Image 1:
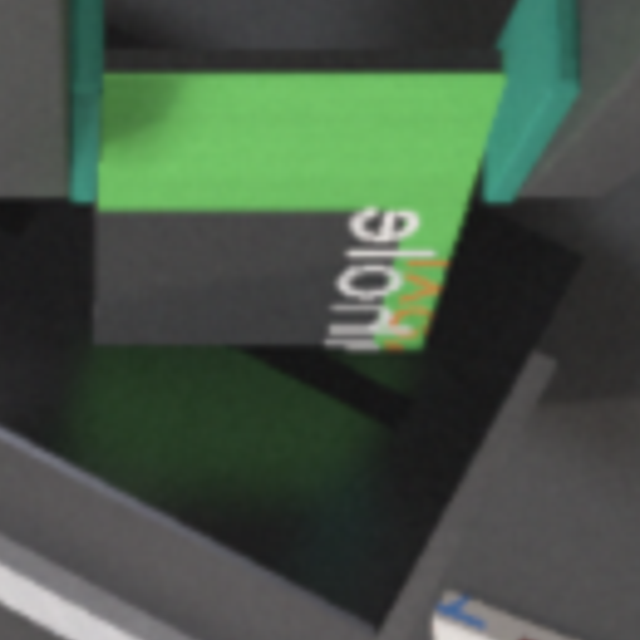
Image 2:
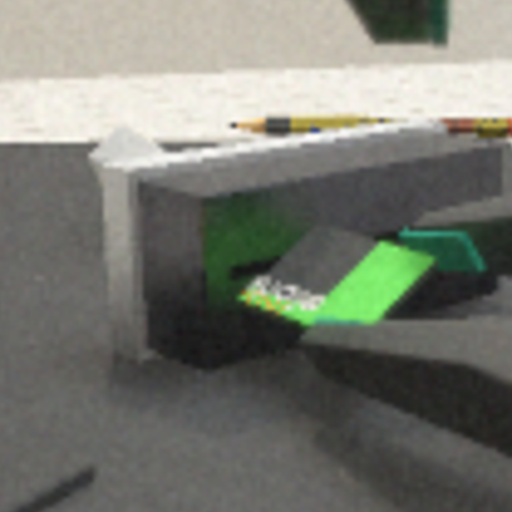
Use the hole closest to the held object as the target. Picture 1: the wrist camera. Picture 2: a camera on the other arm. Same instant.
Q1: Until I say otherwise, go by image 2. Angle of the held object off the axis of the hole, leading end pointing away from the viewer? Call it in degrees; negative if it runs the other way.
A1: -4
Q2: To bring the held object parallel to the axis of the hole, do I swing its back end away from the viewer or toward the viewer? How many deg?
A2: 4° toward
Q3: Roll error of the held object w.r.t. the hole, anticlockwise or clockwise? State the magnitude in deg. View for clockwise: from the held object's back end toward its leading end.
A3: 29° anticlockwise
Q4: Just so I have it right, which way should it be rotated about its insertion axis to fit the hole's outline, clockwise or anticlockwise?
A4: Clockwise
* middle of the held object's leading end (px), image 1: x=256, y=334
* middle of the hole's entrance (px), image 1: x=255, y=338
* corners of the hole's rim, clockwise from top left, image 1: x=119, y=248, x=415, y=399, x=396, y=432, x=99, y=279
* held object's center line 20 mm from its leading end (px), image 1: x=282, y=178
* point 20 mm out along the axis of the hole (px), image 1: x=290, y=202
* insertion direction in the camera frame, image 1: [0.01, 0.32, 0.95]
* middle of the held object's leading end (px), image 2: x=280, y=264
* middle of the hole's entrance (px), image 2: x=278, y=263
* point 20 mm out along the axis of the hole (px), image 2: x=345, y=282
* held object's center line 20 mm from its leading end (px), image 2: x=351, y=287
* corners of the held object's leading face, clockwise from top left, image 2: x=238, y=298, x=317, y=223, x=321, y=231, x=242, y=306
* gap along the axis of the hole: 0.05 cm
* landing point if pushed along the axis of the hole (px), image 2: x=279, y=263
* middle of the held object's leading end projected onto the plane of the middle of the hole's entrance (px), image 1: x=255, y=337
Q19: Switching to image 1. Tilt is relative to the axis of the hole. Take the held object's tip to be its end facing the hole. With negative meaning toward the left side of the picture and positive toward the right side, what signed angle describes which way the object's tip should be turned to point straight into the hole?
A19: -2°
